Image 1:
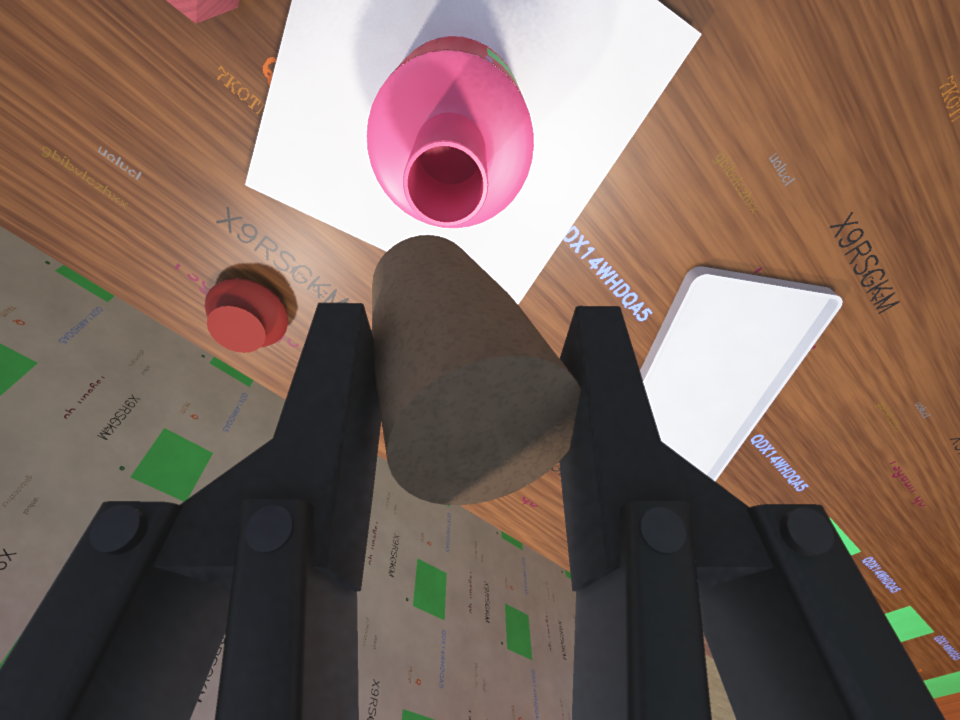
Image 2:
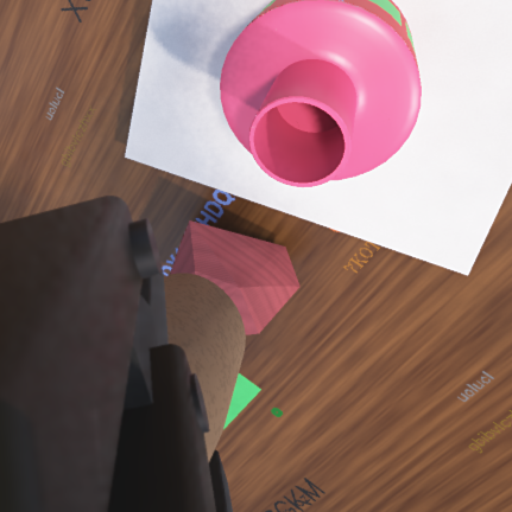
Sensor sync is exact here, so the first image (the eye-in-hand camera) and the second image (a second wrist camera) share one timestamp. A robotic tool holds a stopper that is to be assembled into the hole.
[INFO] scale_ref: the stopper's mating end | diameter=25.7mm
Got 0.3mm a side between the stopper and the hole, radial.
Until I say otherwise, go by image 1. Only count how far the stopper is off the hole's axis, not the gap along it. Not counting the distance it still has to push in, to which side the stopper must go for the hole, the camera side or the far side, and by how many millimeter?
To the far side, 8.7 mm.
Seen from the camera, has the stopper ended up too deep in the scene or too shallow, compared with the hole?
Too shallow
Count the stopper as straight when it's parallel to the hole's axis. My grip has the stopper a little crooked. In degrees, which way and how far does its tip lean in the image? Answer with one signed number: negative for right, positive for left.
16°
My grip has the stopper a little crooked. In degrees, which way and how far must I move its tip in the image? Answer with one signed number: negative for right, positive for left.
-16°
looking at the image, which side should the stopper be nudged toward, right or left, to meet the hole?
right
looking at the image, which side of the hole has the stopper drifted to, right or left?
left
